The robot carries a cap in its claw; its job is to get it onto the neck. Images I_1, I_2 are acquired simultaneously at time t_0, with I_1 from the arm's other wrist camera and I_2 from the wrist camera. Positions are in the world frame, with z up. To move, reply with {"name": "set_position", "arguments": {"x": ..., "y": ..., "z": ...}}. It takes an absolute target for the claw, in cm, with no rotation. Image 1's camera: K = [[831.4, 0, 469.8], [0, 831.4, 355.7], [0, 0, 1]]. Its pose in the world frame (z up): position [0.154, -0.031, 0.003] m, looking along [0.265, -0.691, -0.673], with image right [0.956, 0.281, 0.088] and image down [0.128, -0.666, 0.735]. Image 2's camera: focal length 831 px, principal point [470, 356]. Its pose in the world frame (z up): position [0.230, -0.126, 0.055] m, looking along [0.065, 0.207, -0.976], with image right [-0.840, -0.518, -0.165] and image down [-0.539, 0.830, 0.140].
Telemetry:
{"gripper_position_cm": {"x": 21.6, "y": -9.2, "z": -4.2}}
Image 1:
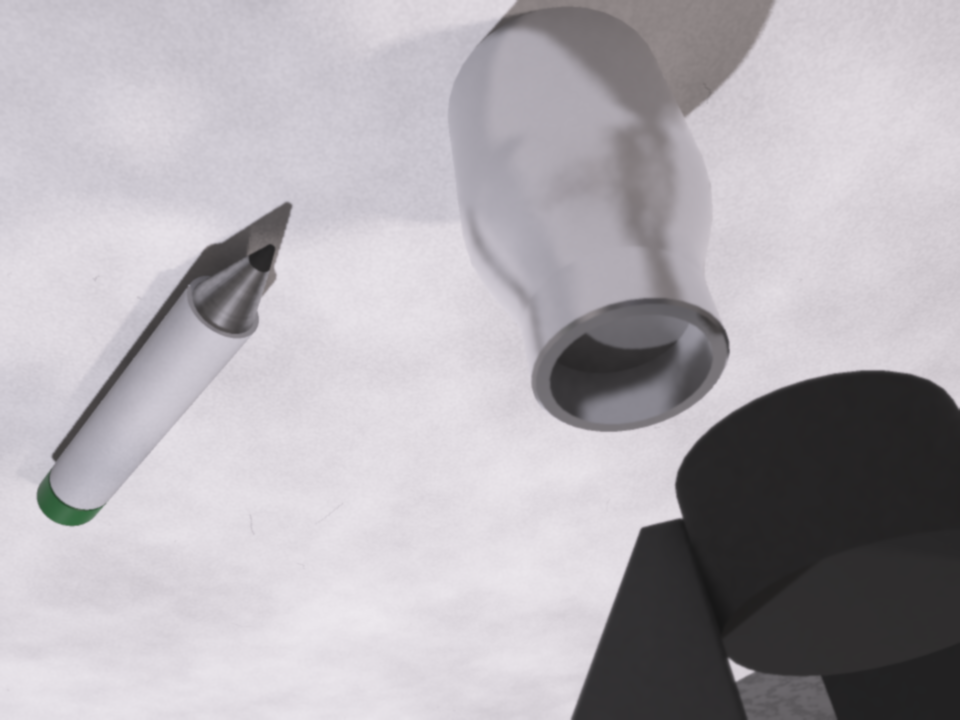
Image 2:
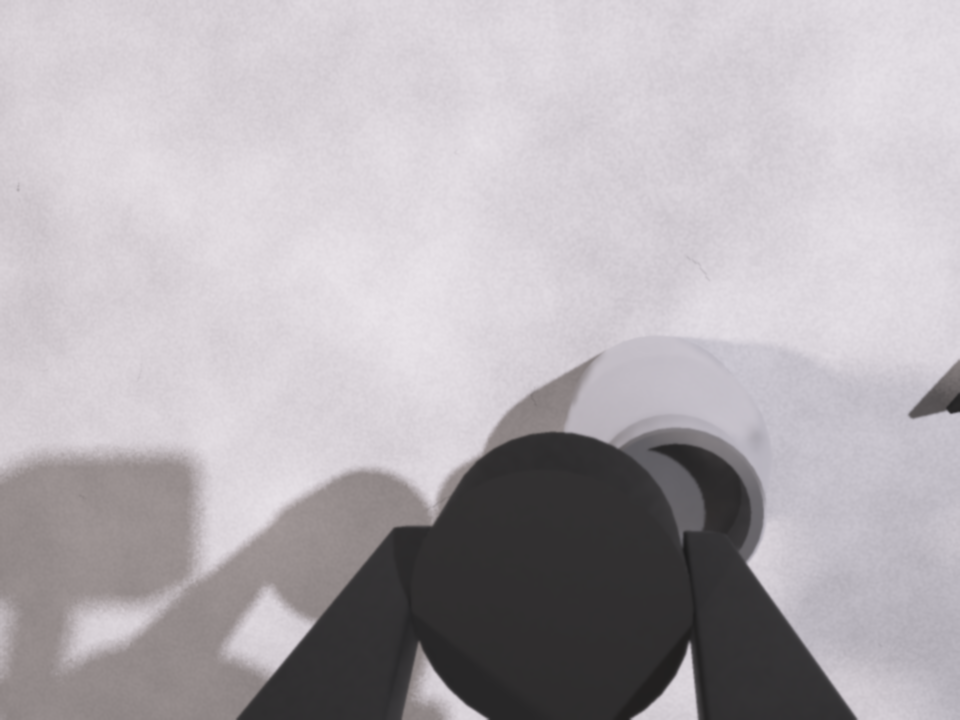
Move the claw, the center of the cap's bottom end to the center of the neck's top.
{"name": "set_position", "arguments": {"x": 20.2, "y": -10.0, "z": -5.9}}
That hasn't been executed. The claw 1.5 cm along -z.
{"name": "set_position", "arguments": {"x": 21.6, "y": -9.2, "z": -5.7}}
